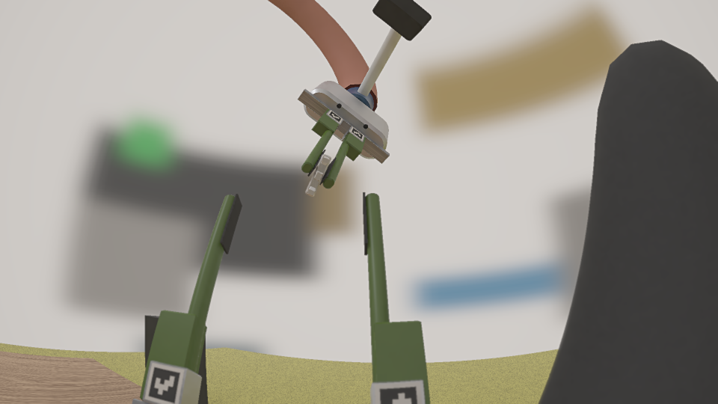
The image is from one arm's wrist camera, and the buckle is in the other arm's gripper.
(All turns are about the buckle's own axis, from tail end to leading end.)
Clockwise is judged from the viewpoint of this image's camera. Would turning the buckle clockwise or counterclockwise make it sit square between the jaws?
Clockwise
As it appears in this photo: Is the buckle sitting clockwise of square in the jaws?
No
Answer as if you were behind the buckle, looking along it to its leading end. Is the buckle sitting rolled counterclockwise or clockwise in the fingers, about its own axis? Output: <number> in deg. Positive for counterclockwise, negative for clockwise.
-12
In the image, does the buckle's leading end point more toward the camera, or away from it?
Toward
